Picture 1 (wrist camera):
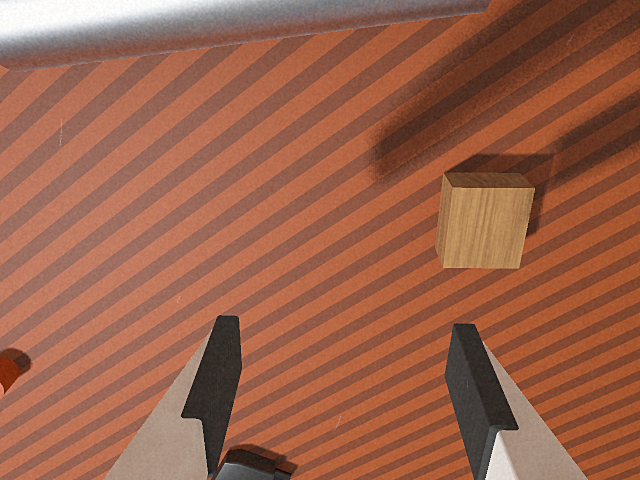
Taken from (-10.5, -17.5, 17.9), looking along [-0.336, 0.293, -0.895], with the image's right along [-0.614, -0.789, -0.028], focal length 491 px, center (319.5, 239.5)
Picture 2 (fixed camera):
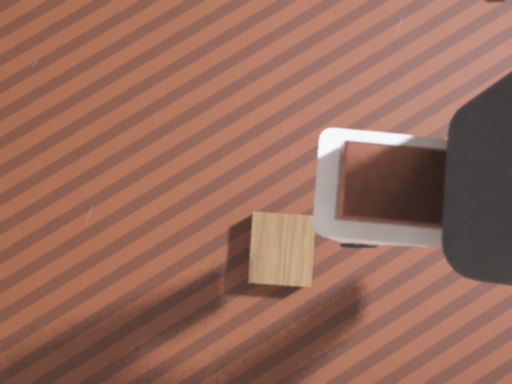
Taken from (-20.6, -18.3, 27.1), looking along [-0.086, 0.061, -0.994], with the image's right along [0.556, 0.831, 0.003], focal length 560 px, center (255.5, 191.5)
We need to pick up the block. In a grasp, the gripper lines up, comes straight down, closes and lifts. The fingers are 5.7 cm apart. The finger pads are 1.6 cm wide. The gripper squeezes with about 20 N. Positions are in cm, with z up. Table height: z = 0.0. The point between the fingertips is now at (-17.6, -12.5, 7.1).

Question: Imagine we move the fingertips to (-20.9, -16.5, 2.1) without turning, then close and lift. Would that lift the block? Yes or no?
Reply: No

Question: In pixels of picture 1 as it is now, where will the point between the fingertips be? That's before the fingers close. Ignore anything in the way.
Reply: (485, 265)

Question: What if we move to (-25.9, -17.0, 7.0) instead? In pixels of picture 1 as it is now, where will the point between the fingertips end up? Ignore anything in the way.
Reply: (625, 448)

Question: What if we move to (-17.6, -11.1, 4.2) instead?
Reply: (309, 310)
